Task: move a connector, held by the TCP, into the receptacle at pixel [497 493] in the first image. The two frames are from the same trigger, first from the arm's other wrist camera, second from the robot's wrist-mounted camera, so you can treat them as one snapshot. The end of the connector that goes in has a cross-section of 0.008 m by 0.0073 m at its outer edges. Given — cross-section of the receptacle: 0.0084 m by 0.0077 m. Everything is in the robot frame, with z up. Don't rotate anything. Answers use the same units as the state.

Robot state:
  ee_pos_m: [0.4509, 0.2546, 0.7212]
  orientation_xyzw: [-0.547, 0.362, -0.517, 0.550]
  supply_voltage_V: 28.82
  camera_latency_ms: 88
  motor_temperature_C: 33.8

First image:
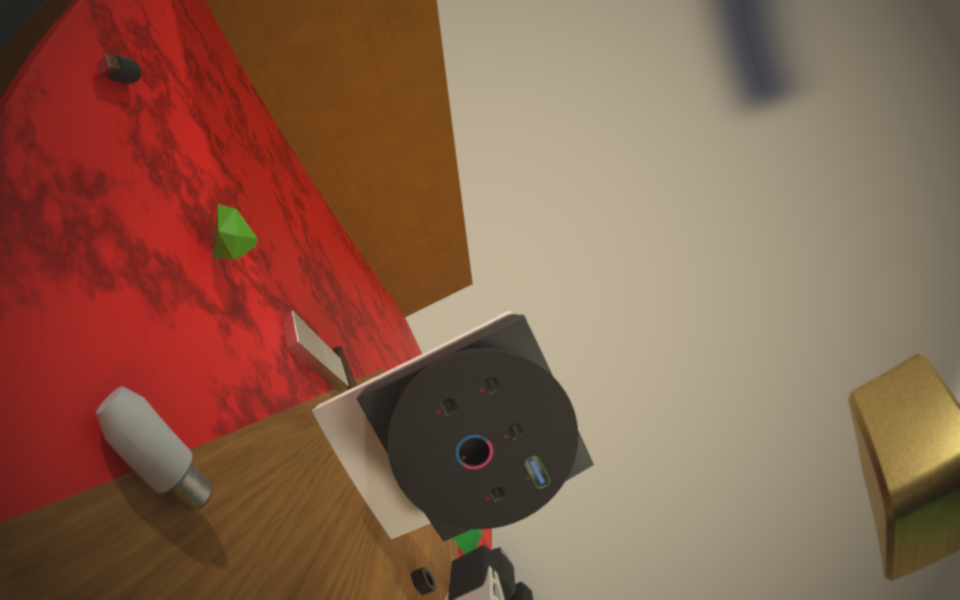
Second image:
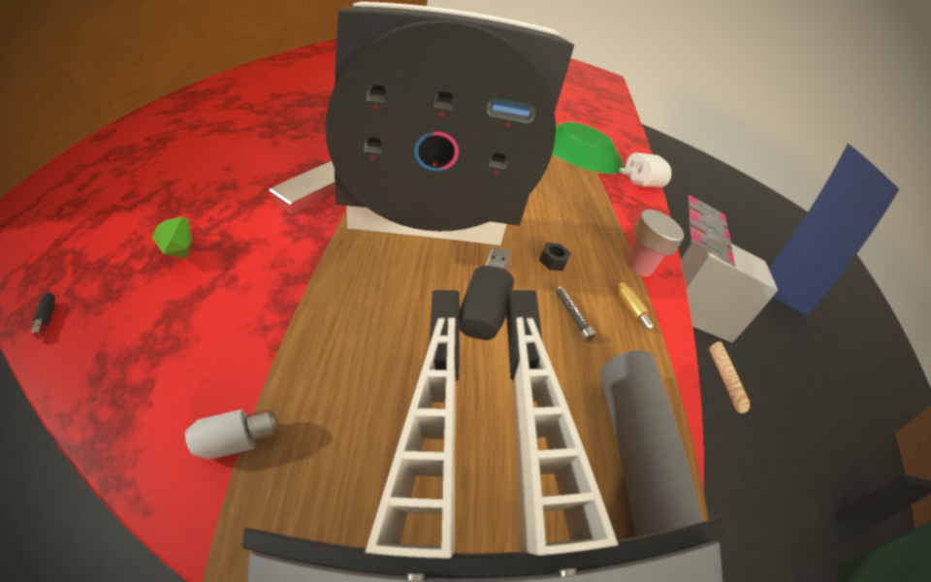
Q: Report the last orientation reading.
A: [-0.547, 0.362, -0.517, 0.550]
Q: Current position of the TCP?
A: [0.4509, 0.2546, 0.7212]
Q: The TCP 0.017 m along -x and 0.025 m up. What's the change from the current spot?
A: [-0.0170, 0.0000, 0.0250]
